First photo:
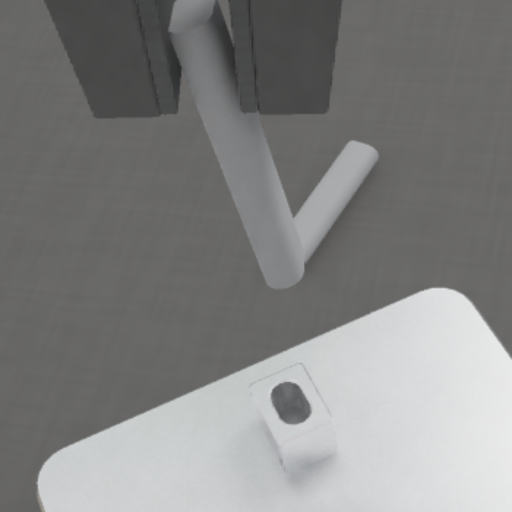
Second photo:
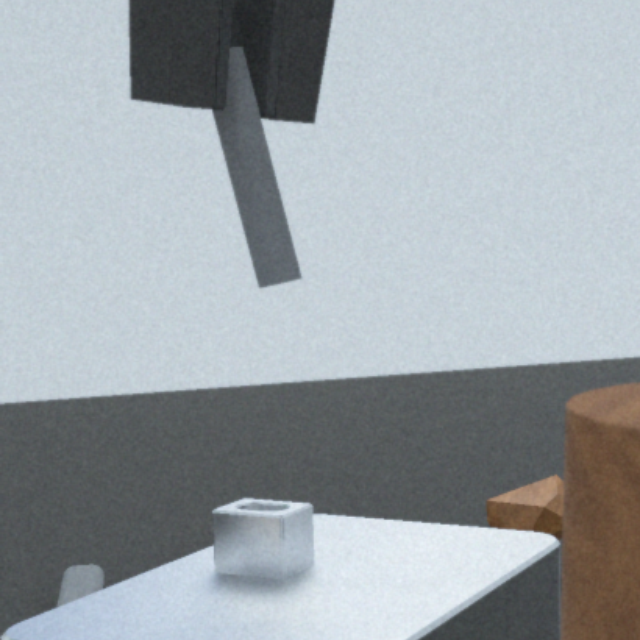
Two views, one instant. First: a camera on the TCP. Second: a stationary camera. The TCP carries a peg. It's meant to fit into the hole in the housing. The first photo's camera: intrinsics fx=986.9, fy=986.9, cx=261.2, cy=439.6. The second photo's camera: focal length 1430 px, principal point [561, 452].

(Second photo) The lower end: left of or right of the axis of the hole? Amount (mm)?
Right, 4 mm
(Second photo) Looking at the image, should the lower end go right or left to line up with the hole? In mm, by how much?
Left, 4 mm
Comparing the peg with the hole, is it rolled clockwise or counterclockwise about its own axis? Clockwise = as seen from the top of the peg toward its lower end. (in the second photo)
Clockwise
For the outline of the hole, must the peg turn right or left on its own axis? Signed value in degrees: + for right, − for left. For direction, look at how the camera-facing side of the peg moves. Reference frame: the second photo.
+25
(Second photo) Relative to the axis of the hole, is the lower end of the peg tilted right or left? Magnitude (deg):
Right, 13°
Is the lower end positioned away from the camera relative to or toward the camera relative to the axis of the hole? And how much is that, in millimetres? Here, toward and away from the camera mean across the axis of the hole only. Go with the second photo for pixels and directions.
Away, 1 mm
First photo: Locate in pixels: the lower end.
[285, 267]
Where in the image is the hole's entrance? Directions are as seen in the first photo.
[290, 401]
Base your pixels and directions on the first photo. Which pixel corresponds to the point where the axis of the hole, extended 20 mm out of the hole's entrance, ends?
[274, 332]
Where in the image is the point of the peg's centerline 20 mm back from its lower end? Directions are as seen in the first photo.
[240, 145]
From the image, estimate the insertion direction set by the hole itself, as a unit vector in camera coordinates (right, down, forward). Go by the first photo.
[0.14, 0.50, 0.86]
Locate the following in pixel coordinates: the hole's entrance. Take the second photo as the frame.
[262, 506]
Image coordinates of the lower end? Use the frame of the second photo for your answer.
[280, 283]
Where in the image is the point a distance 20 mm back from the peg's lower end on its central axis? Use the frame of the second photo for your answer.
[249, 163]
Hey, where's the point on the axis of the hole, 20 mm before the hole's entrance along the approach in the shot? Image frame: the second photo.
[258, 389]
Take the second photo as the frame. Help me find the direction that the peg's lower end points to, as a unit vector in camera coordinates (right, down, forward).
[0.22, 0.96, 0.17]
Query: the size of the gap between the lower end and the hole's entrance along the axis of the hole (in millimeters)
37 mm
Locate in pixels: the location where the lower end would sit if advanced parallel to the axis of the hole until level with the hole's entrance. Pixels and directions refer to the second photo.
[288, 504]
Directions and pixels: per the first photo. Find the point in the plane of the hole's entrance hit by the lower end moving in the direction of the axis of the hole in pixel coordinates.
[312, 409]
